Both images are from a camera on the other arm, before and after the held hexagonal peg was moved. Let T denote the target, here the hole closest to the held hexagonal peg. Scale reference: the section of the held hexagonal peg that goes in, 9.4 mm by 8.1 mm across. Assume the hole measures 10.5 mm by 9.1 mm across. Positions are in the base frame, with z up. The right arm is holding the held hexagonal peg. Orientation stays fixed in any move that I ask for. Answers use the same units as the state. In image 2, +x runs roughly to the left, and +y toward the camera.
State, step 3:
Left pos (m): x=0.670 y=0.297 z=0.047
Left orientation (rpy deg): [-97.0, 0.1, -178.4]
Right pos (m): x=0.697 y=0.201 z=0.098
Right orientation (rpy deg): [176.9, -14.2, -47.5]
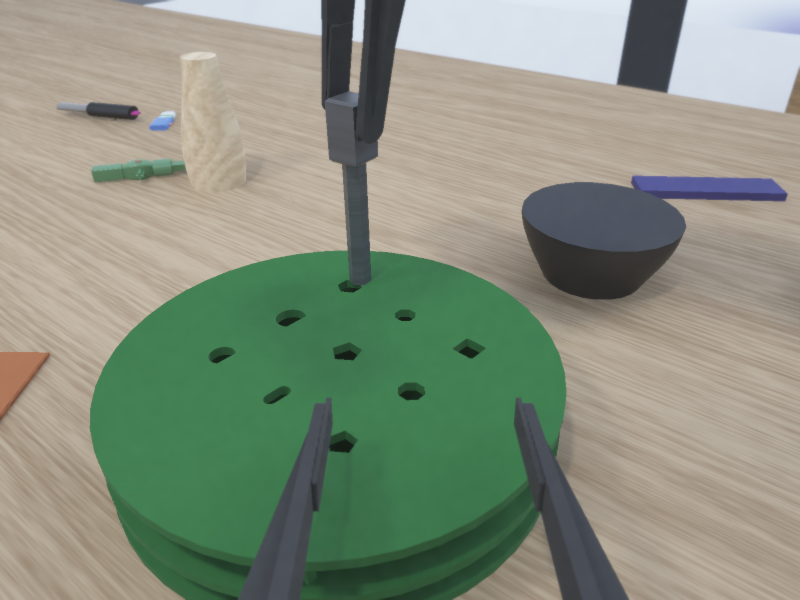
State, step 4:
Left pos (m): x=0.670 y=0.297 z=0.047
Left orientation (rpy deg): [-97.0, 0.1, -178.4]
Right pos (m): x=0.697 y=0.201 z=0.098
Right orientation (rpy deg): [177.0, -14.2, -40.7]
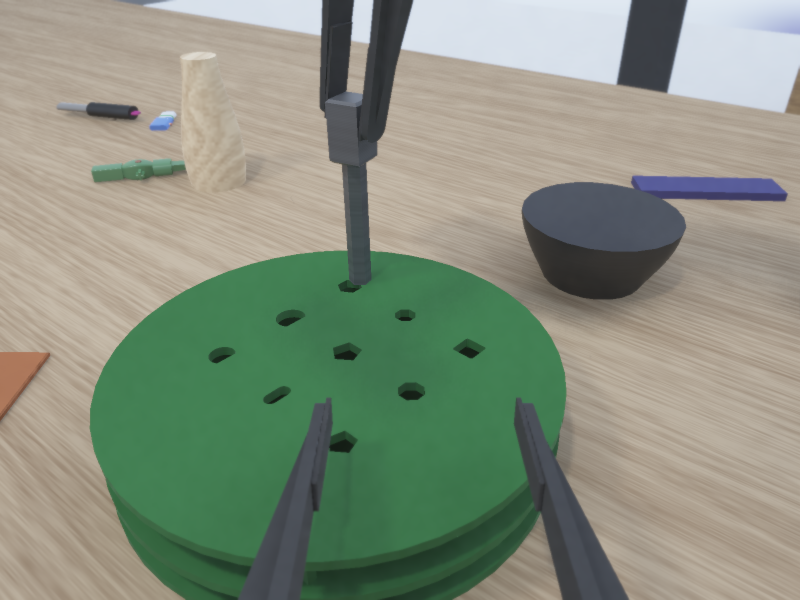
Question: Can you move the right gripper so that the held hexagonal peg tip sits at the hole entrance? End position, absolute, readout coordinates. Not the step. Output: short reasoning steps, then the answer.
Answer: Now at x=0.697 y=0.201 z=0.098
Move by x=0.004 y=0.005 z=0.000
x: 0.697 + 0.004 = 0.701
y: 0.201 + 0.005 = 0.206
z: 0.098 + 0.000 = 0.098
Answer: x=0.701 y=0.206 z=0.098

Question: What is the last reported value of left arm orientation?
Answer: [-97.0, 0.1, -178.4]
